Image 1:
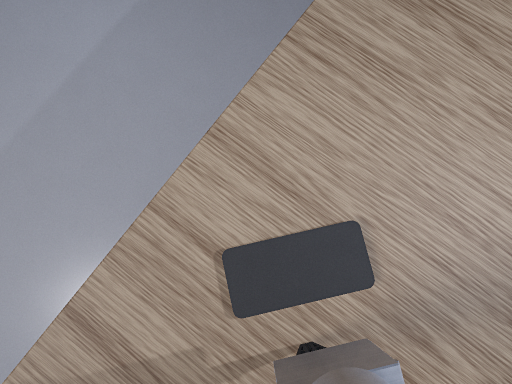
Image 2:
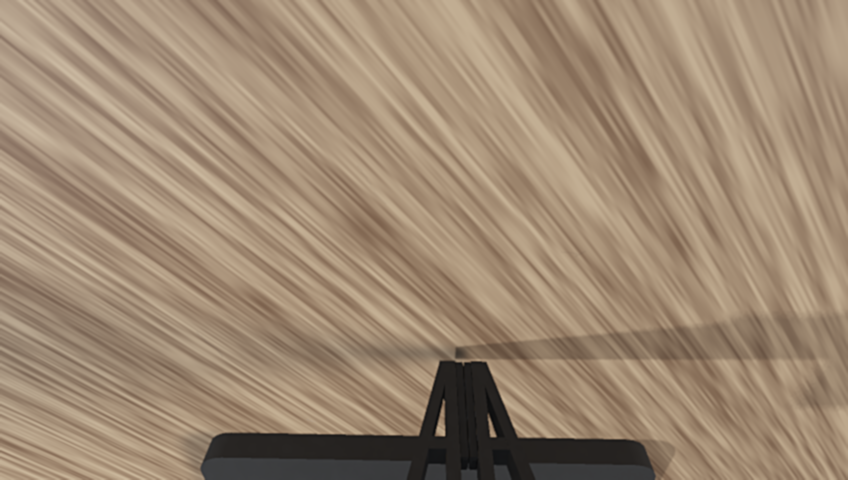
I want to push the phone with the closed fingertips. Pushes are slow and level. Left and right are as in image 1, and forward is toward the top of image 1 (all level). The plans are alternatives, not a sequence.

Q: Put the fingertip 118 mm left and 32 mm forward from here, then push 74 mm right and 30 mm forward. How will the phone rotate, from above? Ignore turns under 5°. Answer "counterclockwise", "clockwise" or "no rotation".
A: no rotation

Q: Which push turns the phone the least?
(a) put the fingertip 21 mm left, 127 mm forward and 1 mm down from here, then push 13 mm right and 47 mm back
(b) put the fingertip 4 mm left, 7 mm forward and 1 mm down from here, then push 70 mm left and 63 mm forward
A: (a)

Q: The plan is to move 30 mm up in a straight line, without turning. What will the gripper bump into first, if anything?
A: Nothing

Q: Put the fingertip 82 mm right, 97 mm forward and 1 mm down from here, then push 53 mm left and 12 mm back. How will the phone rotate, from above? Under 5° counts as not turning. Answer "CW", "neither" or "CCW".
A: neither

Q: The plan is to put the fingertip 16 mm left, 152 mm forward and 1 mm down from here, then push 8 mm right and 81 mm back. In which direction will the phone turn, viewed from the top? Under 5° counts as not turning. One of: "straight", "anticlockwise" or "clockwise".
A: straight

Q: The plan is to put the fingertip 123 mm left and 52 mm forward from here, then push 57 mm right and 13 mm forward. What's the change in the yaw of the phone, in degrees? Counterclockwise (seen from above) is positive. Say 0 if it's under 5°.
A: 0

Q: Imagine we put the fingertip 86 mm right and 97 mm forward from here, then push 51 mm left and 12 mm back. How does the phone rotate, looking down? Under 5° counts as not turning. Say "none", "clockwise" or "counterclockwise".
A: none

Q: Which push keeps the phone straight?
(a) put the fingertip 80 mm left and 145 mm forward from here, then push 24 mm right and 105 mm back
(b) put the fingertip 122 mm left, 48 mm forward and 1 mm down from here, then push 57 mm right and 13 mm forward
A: (b)
